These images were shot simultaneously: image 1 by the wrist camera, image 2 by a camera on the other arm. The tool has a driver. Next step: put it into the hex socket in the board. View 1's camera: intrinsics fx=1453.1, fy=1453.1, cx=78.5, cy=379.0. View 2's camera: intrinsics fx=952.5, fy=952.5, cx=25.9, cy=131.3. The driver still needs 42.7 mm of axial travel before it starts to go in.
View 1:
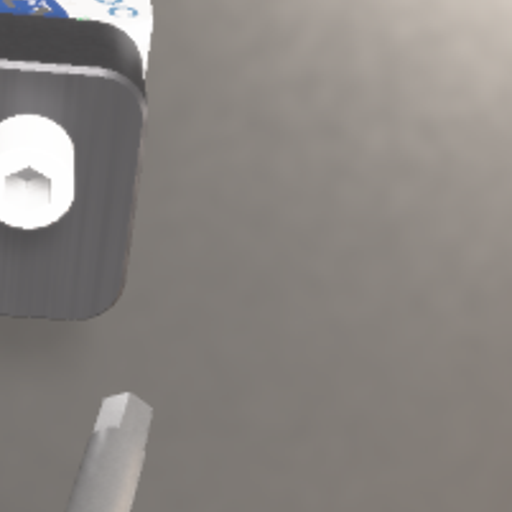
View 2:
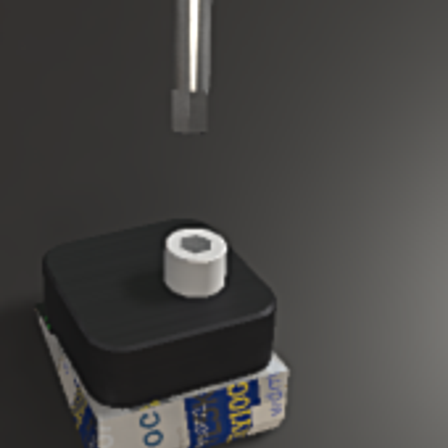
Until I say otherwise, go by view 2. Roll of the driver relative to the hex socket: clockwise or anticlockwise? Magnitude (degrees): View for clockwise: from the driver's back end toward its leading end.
0 deg

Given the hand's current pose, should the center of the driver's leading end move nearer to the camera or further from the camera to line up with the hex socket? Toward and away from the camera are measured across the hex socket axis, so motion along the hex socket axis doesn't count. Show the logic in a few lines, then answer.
View 2: leading end at (189, 131), hex socket at (195, 244)
View 1: leading end at (127, 413), hex socket at (27, 189)
Let g be the gap along the axis, d the offset away from view 2's camera, and s the offset to the right in view 2
s ≈ -2.3 mm
In view 2 it looks 25.0 mm out along the axis: 0.84 g + 0.55 d = 25.0
In view 1 it looks 15.6 mm across the axis (right is positive): -0.86 d + 0.51 s = 15.6
Solving: g = 42.5 mm, d = -19.5 mm
So: further

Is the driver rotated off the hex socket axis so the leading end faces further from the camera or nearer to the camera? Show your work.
If it were straight, the driver would be seen about 63° from end-on
It's seen about 77° from end-on
Its back end leans 77 - 63 = 14° further from the camera, so its leading end points nearer to the camera
So: nearer

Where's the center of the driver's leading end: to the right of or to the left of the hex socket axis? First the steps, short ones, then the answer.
Leading end at (189, 131), hex socket at (195, 244)
Gap along the axis ≈ 42.7 mm
Pushed straight in, it lands at (184, 287)
Its miss has a component of 9.3 px to the left
Scale that way ≈ 4.02 px/mm
Offset = 9.3 / 4.02 = 2.3 mm
So: left
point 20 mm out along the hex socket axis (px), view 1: (25, 257)
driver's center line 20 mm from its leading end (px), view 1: (103, 492)
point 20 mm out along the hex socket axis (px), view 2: (198, 177)
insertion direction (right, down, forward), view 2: [0.05, 0.89, 0.45]
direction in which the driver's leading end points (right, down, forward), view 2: [0.03, 0.97, 0.23]
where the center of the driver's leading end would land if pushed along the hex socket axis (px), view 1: (117, 252)
